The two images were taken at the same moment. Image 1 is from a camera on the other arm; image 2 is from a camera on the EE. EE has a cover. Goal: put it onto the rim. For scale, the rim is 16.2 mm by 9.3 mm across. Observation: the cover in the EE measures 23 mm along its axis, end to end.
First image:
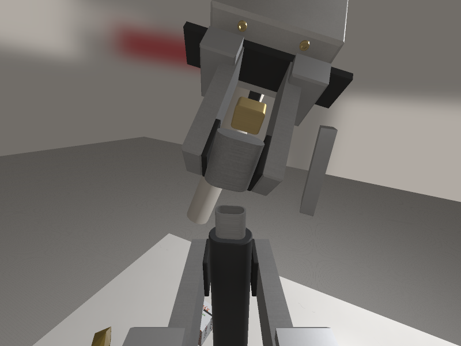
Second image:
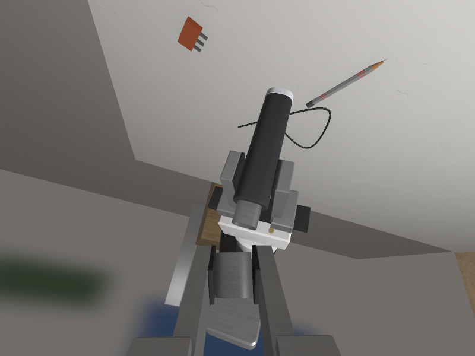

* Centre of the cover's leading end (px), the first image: [226, 182]
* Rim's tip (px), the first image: [230, 209]
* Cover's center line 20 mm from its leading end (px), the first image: [238, 143]
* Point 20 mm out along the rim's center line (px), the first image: [230, 173]
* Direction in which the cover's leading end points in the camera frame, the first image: [-0.29, 0.87, 0.41]
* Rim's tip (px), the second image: [243, 225]
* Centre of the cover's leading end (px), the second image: [233, 252]
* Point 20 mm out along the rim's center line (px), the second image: [234, 258]
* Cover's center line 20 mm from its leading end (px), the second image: [234, 290]
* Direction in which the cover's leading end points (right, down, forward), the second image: [-0.02, -0.92, 0.39]
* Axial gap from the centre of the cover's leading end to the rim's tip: 17 mm
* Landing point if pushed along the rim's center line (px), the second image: [241, 226]
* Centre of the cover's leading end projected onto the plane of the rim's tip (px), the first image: [226, 212]
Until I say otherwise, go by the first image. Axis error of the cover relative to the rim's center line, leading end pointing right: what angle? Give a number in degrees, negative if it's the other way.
-16.6
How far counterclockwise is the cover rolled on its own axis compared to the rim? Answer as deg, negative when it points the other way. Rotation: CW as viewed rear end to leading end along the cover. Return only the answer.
11.3
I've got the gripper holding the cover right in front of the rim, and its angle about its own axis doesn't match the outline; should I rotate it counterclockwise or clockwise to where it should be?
Rotate it 11.3° clockwise.
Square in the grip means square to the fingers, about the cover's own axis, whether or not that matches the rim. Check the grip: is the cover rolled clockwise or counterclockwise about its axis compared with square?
Counterclockwise
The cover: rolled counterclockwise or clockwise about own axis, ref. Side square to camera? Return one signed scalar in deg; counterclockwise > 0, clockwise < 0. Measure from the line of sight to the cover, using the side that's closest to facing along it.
11.5
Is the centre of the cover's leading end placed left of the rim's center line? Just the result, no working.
Yes
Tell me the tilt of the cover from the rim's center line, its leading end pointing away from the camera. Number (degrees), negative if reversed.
6.1
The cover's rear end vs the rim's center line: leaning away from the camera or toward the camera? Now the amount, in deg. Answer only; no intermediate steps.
Toward, 6.1°
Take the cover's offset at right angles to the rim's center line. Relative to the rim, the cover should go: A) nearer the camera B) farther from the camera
B
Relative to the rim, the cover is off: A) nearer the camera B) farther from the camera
A
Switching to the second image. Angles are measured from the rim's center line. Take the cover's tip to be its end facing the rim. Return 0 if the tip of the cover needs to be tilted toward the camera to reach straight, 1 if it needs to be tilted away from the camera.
1
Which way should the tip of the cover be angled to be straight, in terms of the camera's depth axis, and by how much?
Away from the camera, 3.5°
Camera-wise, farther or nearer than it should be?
Farther
